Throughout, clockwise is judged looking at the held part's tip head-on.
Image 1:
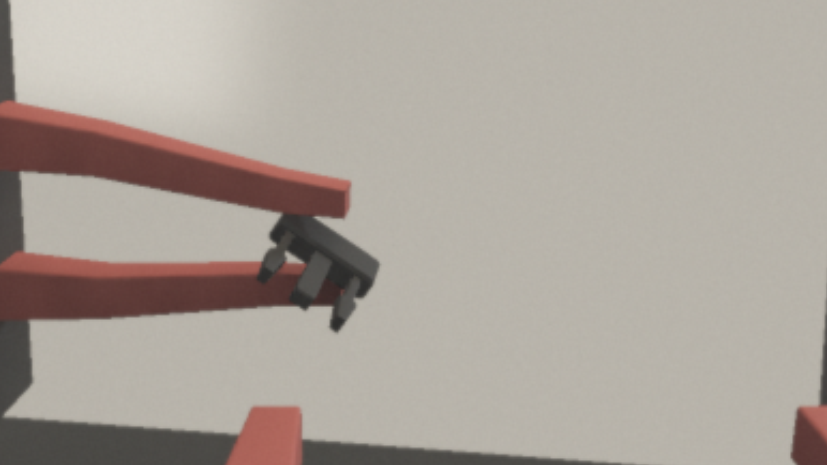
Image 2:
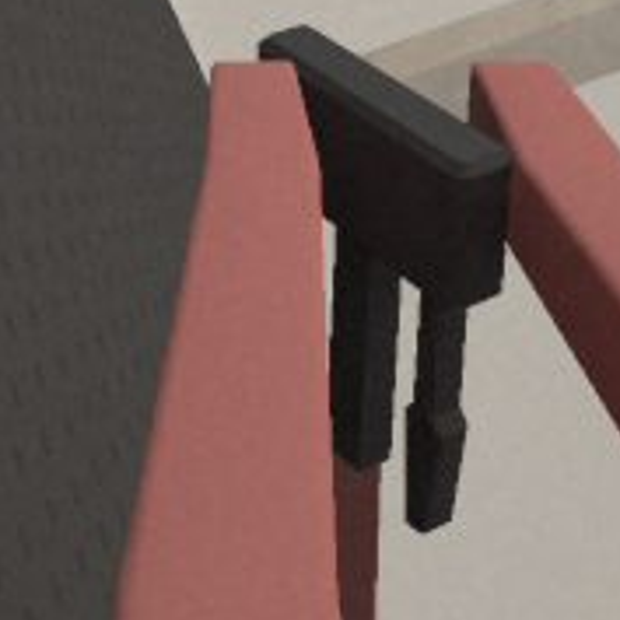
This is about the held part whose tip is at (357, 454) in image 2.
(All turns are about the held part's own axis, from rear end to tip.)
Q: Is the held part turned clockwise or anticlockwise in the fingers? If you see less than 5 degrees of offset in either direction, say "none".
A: clockwise
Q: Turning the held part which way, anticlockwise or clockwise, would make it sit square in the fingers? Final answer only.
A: anticlockwise
